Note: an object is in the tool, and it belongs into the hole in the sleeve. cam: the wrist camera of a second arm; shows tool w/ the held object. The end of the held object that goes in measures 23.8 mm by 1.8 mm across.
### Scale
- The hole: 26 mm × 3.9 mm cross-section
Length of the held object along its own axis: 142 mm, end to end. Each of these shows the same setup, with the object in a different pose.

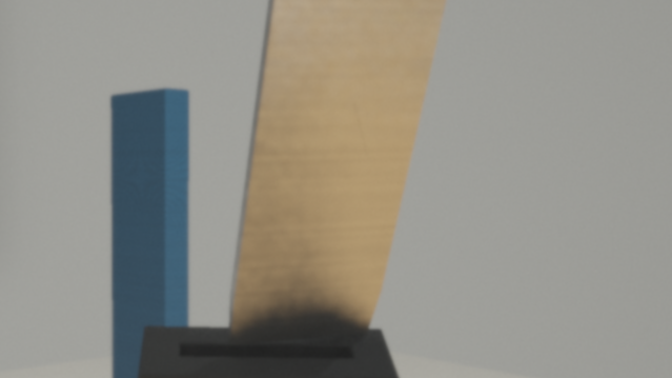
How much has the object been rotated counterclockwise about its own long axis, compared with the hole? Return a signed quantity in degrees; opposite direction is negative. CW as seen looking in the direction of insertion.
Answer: 18.1
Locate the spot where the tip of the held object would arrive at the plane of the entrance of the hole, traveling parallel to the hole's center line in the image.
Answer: (298, 343)
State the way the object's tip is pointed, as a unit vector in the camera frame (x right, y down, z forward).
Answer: [-0.08, 0.87, 0.48]
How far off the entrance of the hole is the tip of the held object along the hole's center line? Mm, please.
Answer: 0.9 mm

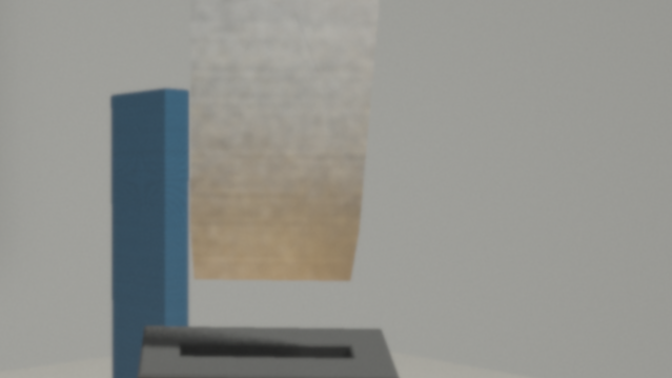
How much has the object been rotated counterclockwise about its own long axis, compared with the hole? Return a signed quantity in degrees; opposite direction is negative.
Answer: 0.0
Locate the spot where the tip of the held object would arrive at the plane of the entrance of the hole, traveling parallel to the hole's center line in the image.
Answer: (268, 350)
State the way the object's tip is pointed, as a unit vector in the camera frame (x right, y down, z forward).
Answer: [0.00, 0.91, 0.41]
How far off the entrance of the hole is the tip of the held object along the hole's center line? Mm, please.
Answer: 11.9 mm

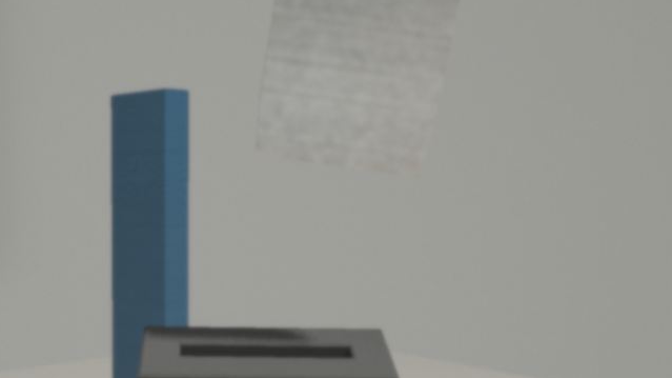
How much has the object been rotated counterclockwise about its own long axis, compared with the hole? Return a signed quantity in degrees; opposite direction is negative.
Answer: -1.3
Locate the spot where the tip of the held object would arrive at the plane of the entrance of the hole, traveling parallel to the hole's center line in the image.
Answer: (323, 347)
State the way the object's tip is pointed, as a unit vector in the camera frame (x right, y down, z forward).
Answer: [-0.13, 0.95, 0.27]
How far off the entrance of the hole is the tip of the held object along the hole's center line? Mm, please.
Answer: 28.8 mm

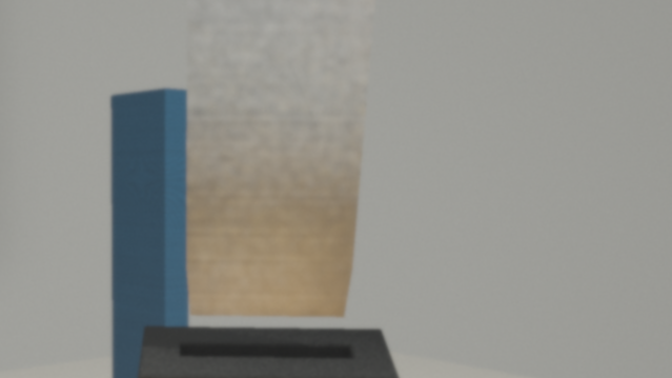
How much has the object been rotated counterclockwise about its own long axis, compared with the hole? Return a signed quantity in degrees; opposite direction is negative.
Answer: 0.0
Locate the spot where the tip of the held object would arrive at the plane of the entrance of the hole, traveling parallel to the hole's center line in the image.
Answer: (265, 350)
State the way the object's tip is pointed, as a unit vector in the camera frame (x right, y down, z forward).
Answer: [0.01, 0.91, 0.42]
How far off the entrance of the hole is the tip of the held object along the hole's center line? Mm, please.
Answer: 6.0 mm

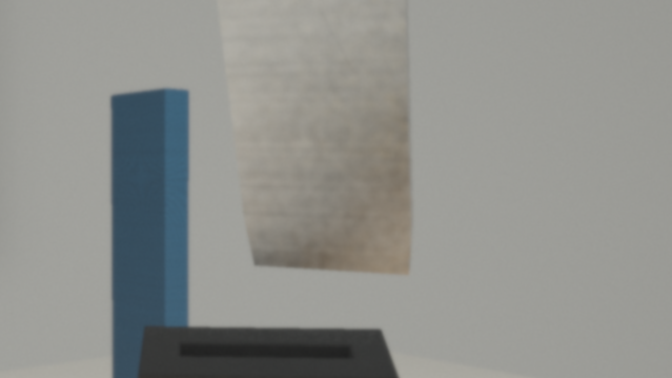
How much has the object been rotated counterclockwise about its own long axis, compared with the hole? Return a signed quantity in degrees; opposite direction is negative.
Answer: -20.9
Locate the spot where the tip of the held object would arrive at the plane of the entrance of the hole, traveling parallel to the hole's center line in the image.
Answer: (323, 351)
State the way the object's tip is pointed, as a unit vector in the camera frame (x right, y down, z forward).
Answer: [0.15, 0.87, 0.47]
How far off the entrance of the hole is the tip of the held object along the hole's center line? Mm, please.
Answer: 13.6 mm

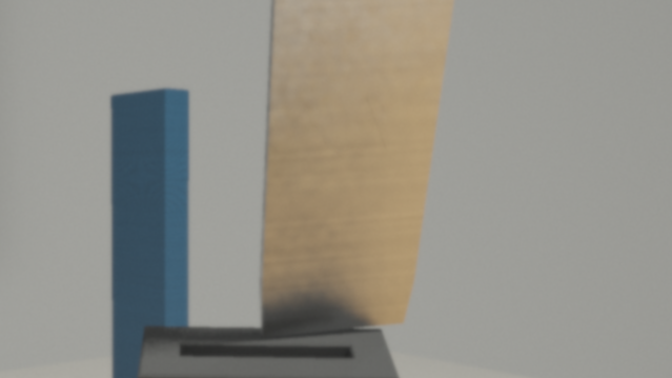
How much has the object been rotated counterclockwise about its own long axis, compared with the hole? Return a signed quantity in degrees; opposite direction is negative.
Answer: 11.0
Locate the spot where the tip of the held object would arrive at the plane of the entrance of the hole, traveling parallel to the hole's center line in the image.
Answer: (332, 333)
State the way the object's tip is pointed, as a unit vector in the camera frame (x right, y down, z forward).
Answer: [0.01, 0.86, 0.51]
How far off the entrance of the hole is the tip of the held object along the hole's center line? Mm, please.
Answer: 0.9 mm

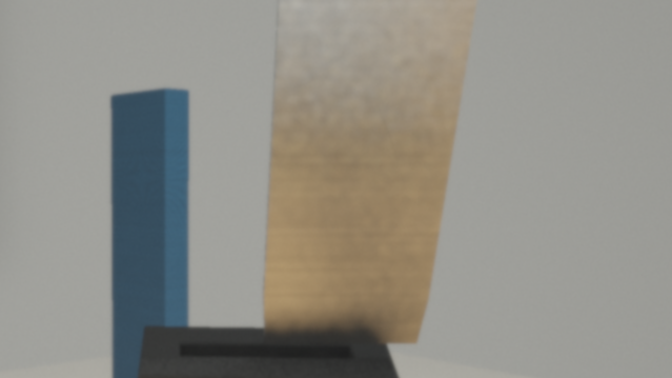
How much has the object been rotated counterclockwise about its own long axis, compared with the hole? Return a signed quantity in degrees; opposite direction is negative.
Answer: 1.5
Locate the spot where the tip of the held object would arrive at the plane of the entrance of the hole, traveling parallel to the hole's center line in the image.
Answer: (339, 351)
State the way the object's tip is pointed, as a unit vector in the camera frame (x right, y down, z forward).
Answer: [0.01, 0.86, 0.52]
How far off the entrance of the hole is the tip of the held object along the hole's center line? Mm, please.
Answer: 1.5 mm

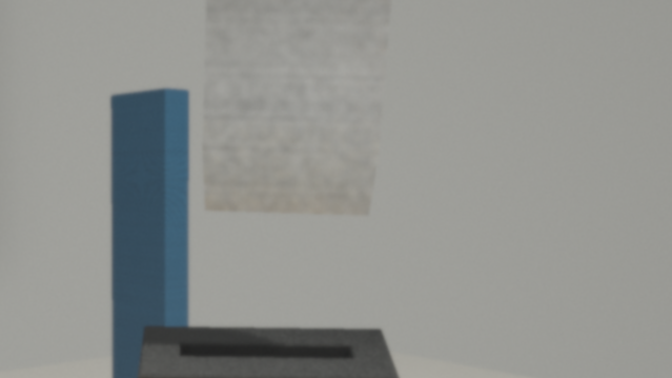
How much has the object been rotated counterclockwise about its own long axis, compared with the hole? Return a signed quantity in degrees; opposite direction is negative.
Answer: -1.9
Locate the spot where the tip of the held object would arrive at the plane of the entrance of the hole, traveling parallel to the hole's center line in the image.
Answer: (279, 353)
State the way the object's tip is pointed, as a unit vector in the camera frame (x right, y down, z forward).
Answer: [-0.01, 0.95, 0.31]
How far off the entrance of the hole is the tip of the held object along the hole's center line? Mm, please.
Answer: 22.6 mm
